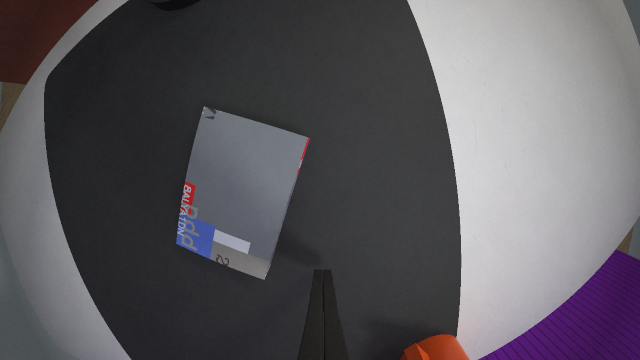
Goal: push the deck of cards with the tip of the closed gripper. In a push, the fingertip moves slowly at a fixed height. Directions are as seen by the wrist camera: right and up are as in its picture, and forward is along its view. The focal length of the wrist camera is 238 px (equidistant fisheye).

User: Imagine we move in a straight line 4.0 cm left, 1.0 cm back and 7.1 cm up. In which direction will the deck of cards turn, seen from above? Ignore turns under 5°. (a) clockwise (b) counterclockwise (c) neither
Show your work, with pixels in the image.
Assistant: The push goes from (322, 273) to (259, 171).
In the image, it goes mostly up.
The center of mass is at (236, 194).
The push's line passes right of the center of mass.
Pushing up, right of the center of mass, turns it counterclockwise.
Answer: b
